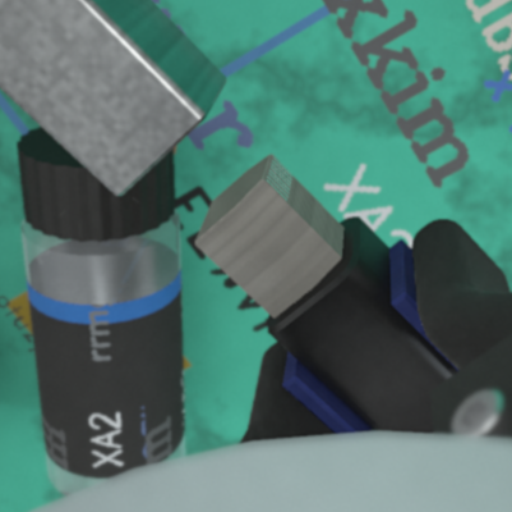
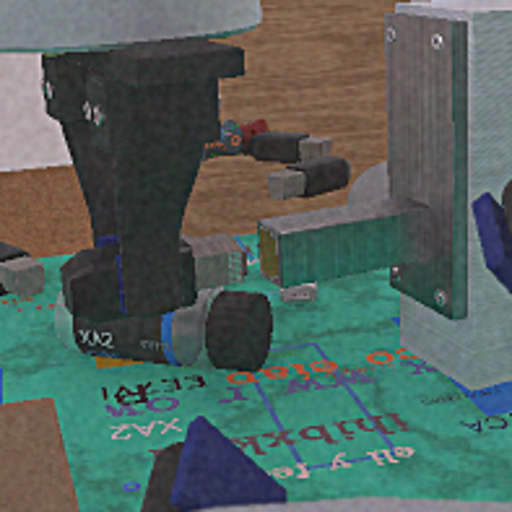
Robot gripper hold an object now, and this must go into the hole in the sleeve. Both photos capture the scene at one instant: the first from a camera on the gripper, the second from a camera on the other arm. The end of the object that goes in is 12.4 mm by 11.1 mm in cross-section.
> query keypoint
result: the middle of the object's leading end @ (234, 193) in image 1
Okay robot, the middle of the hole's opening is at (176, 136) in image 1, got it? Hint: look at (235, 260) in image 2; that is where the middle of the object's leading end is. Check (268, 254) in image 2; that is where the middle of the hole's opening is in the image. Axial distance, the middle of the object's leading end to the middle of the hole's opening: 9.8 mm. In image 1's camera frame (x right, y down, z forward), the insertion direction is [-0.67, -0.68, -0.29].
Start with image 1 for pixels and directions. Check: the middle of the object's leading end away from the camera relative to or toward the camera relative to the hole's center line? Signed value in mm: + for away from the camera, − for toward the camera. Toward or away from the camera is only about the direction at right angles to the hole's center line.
0.0
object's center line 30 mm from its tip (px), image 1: (395, 351)
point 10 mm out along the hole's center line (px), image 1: (235, 194)
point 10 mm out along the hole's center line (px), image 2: (234, 260)
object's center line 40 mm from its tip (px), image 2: (90, 286)
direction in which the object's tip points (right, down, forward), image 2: [0.89, -0.16, 0.42]
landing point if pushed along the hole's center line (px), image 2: (268, 254)
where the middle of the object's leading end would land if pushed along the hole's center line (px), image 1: (176, 136)
